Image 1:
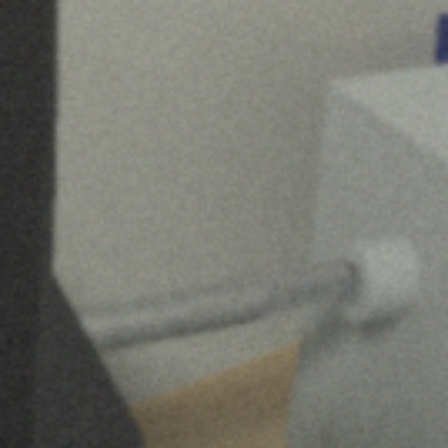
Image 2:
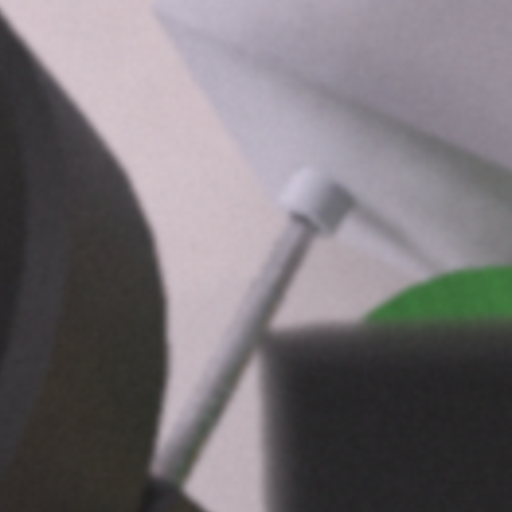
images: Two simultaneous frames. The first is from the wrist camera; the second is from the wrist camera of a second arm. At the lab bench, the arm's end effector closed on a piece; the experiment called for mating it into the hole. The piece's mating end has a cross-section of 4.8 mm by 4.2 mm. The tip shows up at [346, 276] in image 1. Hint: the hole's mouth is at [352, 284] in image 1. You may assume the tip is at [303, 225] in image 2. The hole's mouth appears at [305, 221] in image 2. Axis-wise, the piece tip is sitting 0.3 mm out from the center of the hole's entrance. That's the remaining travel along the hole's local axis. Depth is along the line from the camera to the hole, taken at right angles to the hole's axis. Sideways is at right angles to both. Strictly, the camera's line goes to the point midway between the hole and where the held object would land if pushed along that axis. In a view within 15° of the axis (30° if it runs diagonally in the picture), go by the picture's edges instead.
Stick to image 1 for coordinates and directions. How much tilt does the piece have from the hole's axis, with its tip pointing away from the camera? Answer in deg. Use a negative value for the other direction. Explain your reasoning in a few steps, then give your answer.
Tip at [346, 276]
20 mm back along its center line: [168, 316]
If it were straight, that would be at [169, 304]
The difference has a component of 2.6 px farther from the camera
At about 2.93 px/mm, that's 2.6 / 2.93 = 0.9 mm
Its tail end leans asin(0.9 / 20) = 3° that way, so its tip points closer to the camera
=> -3
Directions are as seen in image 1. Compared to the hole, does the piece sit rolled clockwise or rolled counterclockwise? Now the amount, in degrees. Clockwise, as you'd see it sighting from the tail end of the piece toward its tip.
Can't tell exactly from this view: somewhere between 3 deg clockwise and 27 deg counterclockwise. A closer look or another angle would help.
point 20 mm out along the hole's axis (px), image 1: [175, 312]
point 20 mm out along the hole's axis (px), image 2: [225, 346]
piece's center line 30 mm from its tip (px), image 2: [198, 421]
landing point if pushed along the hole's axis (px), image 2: [304, 223]
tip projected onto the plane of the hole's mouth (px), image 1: [348, 276]
